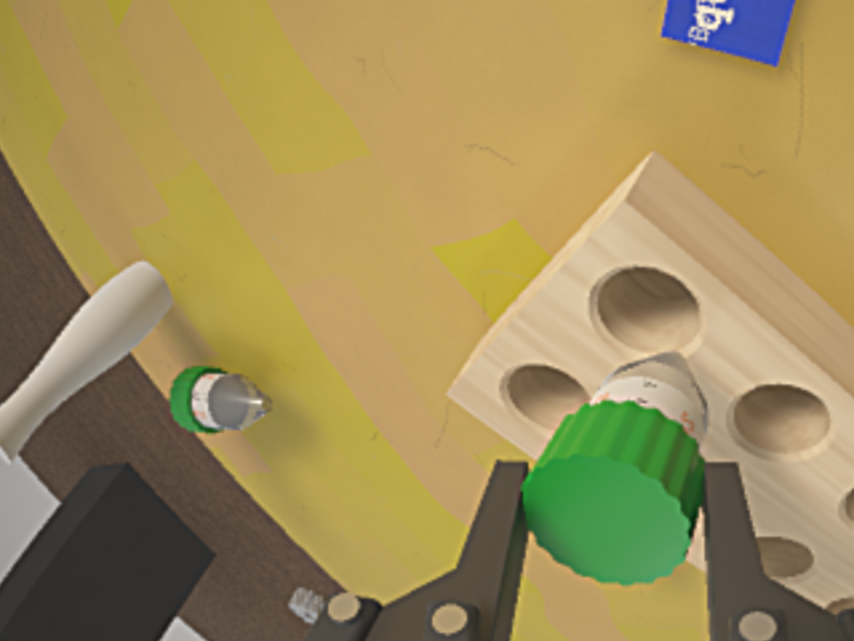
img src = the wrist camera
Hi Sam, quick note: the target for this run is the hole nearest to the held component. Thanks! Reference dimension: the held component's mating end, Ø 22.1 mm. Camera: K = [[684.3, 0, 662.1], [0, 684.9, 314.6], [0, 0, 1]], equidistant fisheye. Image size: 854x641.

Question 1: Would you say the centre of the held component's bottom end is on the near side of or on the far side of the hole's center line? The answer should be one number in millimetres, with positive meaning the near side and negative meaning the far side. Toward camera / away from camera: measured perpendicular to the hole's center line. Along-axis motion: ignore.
-7.4
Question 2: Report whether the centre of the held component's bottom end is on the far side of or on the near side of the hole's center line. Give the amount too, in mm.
Far side, 7.4 mm
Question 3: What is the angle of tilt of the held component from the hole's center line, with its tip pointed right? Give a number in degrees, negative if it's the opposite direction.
+3
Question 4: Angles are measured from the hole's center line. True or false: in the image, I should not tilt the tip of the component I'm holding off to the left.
False
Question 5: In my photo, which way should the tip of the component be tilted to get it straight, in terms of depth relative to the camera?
Toward the camera
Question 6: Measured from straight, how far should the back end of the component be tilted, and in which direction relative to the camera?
11°, away from the camera
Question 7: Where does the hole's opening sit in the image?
(646, 317)
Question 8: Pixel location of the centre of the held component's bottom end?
(673, 361)
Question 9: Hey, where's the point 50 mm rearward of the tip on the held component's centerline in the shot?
(606, 516)
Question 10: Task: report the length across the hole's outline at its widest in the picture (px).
108 px
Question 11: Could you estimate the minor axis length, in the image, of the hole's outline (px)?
83 px
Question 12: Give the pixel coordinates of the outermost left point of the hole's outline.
(595, 298)
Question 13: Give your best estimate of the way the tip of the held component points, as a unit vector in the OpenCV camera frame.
[0.22, -0.43, 0.88]
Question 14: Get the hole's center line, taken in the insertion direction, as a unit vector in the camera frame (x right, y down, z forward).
[0.22, -0.59, 0.77]
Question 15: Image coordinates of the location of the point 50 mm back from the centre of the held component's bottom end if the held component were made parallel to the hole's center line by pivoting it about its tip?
(609, 555)
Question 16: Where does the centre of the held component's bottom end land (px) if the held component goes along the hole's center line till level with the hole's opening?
(675, 355)
